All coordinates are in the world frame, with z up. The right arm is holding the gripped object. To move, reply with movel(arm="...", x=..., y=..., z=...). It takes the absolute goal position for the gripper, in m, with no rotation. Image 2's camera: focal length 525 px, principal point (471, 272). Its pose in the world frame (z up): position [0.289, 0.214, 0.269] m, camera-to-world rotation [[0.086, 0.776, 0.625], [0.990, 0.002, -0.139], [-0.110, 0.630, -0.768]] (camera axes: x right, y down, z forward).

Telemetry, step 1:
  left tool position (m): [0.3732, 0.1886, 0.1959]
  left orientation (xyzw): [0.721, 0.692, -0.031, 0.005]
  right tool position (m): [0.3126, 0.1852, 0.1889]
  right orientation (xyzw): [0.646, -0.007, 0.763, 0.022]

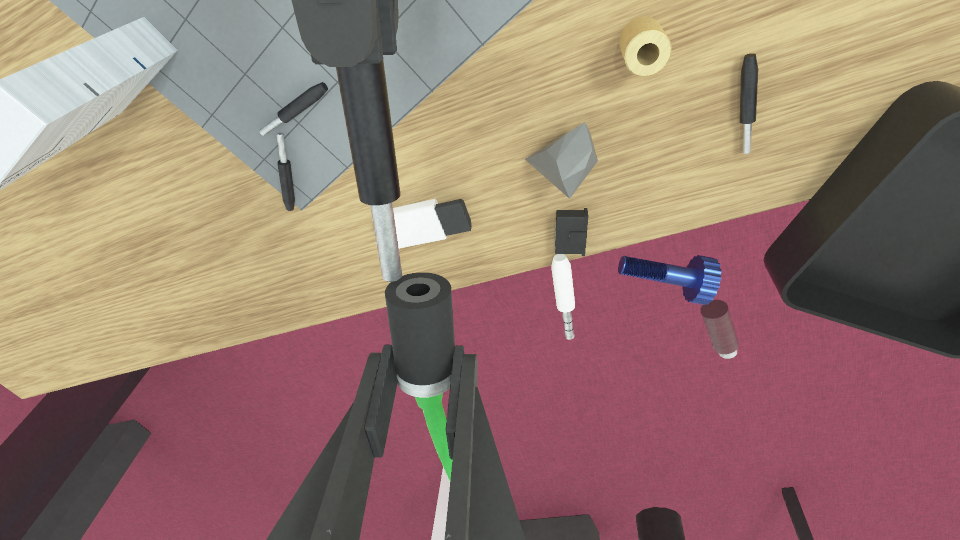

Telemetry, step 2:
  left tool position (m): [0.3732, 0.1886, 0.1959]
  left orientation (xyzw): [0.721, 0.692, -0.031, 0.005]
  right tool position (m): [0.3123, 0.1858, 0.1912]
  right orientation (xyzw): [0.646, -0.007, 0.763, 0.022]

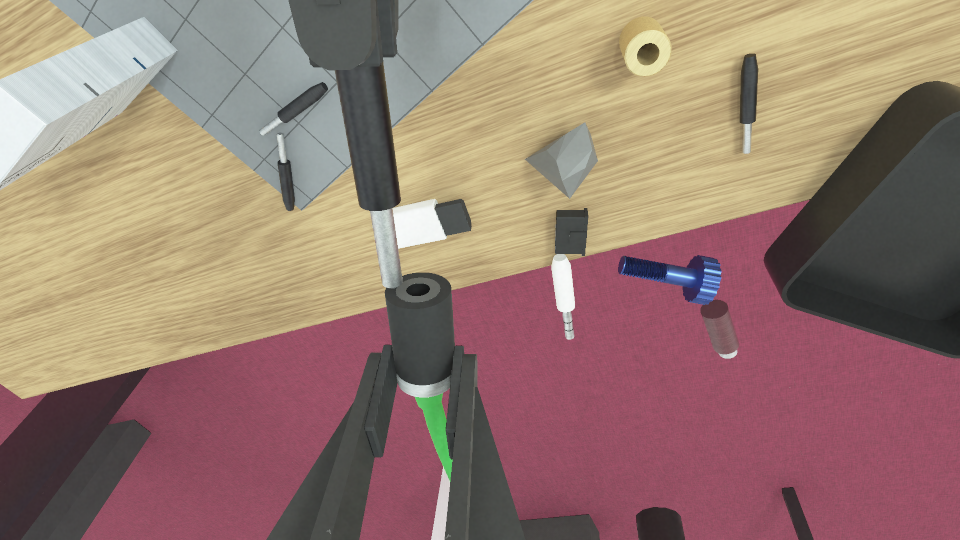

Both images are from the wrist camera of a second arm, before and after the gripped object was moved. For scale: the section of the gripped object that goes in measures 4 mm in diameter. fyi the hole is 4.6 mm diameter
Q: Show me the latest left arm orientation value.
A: [0.721, 0.692, -0.031, 0.005]

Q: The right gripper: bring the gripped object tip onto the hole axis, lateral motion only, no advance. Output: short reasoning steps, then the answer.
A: Now at [0.3123, 0.1858, 0.1912]
Move by [0.0002, 0.0049, -0.0001]
x: 0.3123 + 0.0002 = 0.3125
y: 0.1858 + 0.0049 = 0.1907
z: 0.1912 - 0.0001 = 0.1911
=> movel(arm="right", x=0.3125, y=0.1907, z=0.1911)

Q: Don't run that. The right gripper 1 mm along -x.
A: movel(arm="right", x=0.3113, y=0.1858, z=0.1912)
